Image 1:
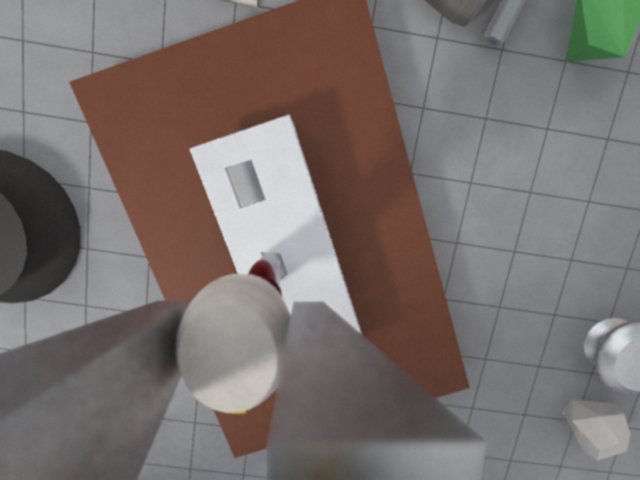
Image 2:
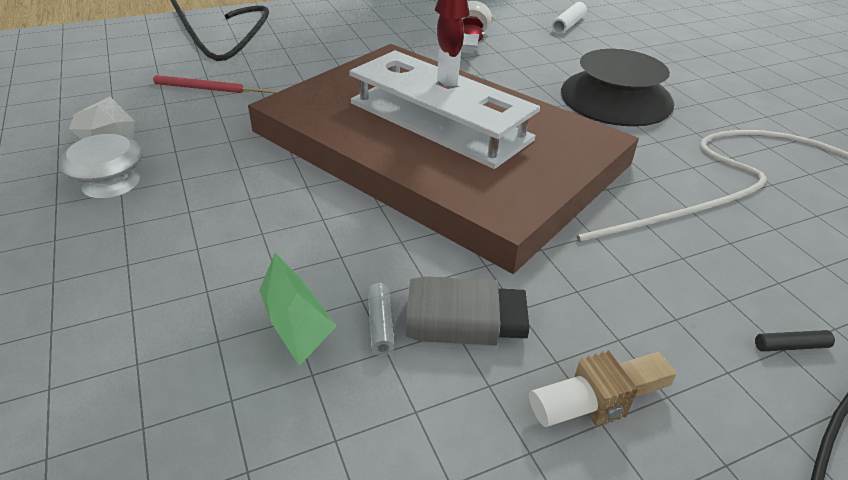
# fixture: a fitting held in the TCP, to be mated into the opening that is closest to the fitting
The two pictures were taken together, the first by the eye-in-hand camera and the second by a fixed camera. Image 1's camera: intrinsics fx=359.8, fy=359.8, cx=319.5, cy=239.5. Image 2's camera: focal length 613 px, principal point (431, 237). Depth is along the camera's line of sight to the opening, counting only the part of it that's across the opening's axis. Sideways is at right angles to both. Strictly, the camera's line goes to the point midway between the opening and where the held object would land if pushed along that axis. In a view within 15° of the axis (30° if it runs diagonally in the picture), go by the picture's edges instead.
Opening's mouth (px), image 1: (275, 266)
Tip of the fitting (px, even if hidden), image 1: (272, 271)
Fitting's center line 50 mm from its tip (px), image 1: (247, 320)
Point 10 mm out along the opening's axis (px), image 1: (272, 274)
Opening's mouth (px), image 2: (445, 84)
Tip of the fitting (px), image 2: (445, 81)
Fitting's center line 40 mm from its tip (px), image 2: (452, 10)
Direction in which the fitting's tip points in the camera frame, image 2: [-0.07, 0.75, 0.66]
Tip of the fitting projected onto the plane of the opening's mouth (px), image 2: (445, 82)
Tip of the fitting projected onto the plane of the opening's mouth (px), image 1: (272, 270)
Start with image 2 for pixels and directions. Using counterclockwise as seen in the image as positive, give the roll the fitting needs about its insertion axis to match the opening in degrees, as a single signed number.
19
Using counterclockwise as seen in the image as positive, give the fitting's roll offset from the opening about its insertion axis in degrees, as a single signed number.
-19
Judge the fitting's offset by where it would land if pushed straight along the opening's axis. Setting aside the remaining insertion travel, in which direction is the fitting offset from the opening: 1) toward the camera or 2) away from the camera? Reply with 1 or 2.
2
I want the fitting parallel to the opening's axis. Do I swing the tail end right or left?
Left
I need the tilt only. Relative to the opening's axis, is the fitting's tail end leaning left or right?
Right
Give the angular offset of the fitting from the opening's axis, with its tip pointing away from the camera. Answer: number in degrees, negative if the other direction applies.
1
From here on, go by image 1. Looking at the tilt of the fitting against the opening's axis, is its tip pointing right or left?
Right
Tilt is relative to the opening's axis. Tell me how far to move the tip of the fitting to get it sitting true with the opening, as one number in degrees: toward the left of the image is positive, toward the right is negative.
2°
